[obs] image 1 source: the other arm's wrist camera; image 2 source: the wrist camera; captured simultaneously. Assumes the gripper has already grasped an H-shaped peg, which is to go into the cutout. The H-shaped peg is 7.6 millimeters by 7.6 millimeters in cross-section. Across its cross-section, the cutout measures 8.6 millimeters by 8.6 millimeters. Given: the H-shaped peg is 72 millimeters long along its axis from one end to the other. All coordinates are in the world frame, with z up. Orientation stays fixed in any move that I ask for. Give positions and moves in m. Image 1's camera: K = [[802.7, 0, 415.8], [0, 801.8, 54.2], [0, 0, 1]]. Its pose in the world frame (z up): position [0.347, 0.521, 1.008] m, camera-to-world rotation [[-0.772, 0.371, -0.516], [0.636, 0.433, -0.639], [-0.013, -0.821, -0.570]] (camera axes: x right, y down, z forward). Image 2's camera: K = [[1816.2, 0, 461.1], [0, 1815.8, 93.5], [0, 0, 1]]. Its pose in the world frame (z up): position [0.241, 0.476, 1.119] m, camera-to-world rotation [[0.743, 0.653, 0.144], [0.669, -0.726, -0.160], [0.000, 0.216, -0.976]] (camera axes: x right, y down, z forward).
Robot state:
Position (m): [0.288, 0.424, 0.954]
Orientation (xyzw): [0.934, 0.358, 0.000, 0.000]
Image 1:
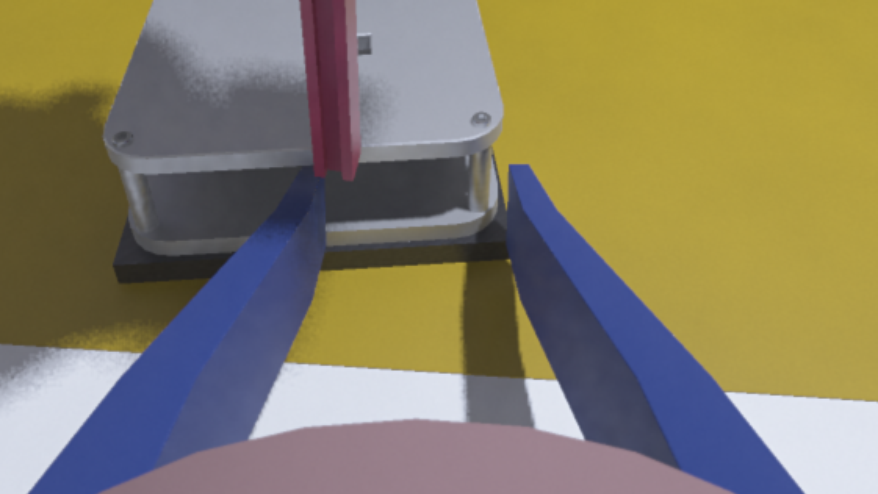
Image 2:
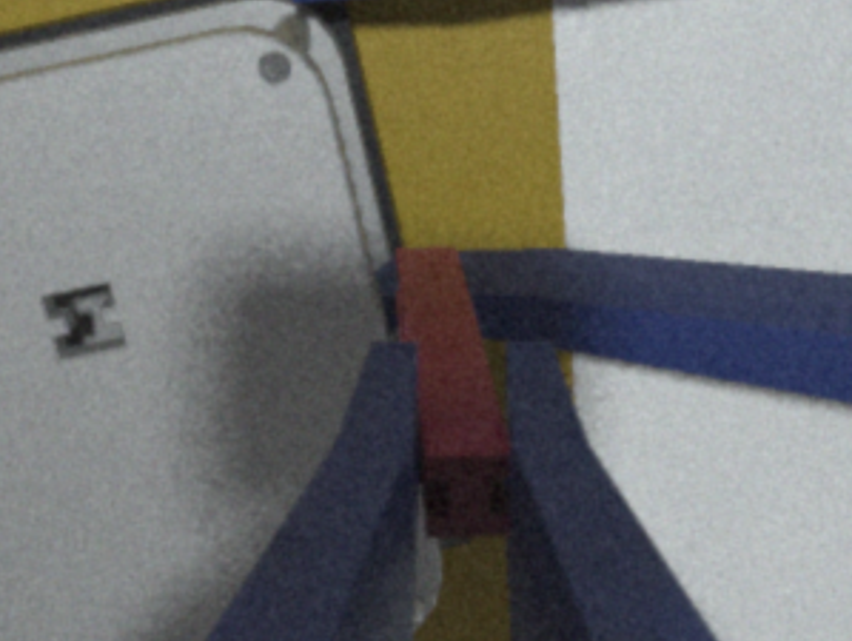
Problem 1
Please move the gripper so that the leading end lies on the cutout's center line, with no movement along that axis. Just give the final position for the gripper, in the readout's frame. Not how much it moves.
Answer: [0.260, 0.390, 0.954]
